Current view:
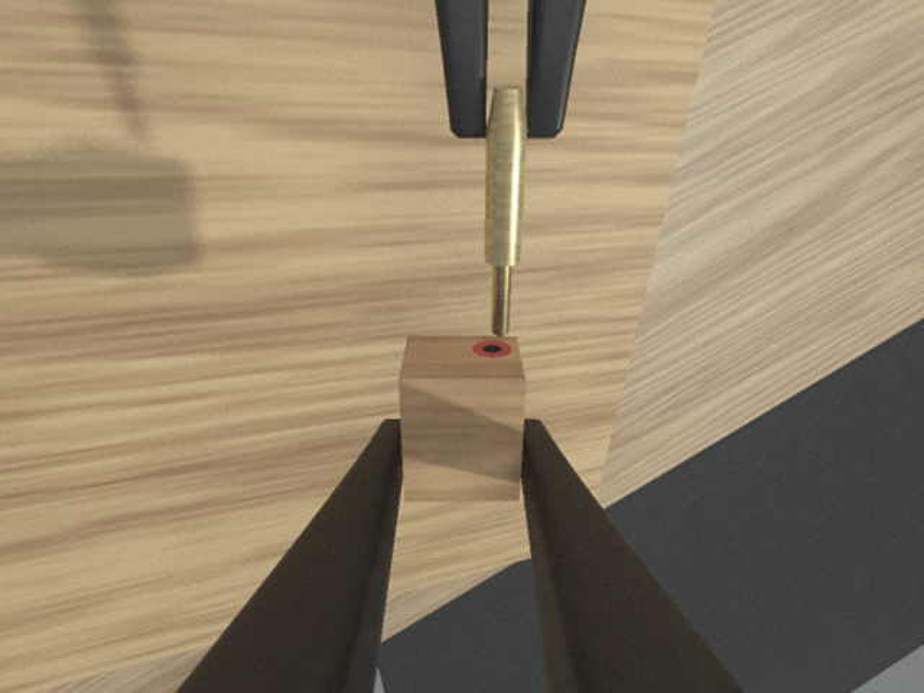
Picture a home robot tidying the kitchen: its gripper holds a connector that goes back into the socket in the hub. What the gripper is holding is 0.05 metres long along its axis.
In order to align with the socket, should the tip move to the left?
Yes

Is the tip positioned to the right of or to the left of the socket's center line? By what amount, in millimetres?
2 mm right

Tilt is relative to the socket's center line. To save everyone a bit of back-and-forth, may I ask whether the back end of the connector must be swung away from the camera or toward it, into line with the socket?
Away

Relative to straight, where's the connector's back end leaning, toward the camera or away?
It's leaning toward the camera.
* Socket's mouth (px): [492, 348]
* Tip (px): [499, 333]
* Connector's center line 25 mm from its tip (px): [503, 225]
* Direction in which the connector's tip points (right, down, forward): [0.01, 0.83, 0.56]
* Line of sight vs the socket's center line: 64°
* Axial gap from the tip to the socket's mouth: 4 mm
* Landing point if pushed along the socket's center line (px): [499, 348]
